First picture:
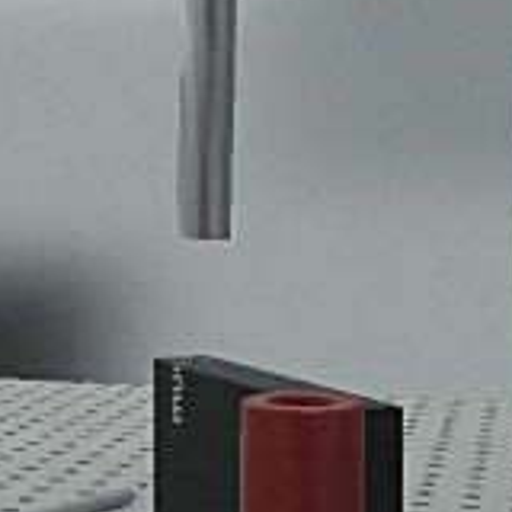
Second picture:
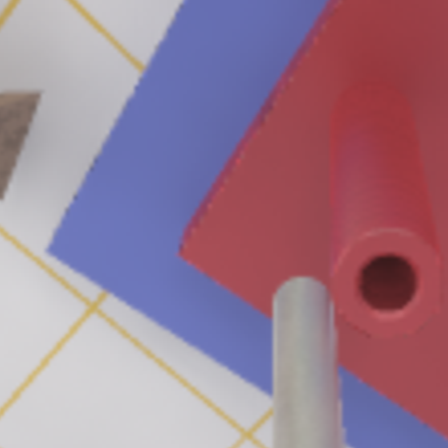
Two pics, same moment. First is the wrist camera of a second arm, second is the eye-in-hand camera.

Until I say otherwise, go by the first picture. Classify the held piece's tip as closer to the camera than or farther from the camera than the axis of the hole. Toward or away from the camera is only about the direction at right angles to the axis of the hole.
farther

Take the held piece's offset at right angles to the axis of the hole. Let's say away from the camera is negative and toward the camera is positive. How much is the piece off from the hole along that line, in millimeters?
-1.5 mm

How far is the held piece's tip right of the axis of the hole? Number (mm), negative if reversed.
-12.7

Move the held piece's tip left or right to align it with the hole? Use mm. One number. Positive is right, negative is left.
12.7

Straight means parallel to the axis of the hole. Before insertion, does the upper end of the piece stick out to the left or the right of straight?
right

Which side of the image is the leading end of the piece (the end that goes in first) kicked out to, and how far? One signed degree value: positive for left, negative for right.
2°

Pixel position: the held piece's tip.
[202, 238]

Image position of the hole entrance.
[303, 400]

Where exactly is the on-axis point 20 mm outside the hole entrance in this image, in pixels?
[303, 242]

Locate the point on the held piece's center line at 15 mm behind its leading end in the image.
[206, 121]

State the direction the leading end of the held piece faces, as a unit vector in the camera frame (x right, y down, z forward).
[-0.03, 1.00, 0.02]

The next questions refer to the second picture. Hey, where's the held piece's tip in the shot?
[303, 306]

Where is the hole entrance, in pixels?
[388, 286]

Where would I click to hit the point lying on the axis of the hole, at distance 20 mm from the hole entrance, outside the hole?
[395, 354]

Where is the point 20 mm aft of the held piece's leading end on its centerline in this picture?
[306, 389]

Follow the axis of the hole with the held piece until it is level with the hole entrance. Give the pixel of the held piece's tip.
[305, 239]

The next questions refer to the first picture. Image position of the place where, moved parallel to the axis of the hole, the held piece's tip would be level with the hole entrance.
[202, 397]

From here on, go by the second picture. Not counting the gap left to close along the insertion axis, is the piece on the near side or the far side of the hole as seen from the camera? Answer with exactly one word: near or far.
near

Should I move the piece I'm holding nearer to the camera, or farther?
I should move it farther.
